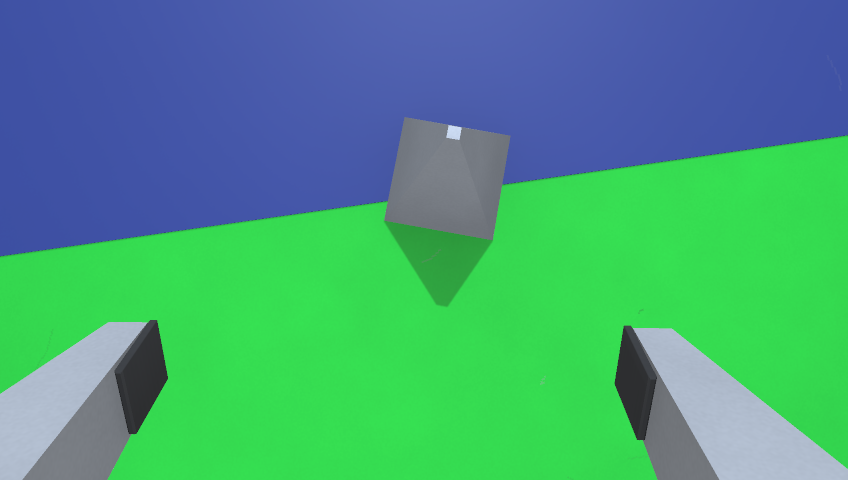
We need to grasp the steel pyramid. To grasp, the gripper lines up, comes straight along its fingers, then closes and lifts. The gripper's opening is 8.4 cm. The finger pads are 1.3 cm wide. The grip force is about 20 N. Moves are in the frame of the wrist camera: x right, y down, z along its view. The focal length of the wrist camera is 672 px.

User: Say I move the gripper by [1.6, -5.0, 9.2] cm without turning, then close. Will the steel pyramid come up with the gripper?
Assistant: Yes

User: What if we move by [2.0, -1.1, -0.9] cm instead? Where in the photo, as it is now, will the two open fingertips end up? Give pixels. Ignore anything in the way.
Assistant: [260, 291] and [753, 297]

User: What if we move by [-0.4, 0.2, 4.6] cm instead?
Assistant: [218, 326] and [550, 329]

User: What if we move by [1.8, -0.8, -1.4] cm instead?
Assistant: [240, 313] and [753, 319]

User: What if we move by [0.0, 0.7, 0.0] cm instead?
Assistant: [162, 389] and [617, 394]
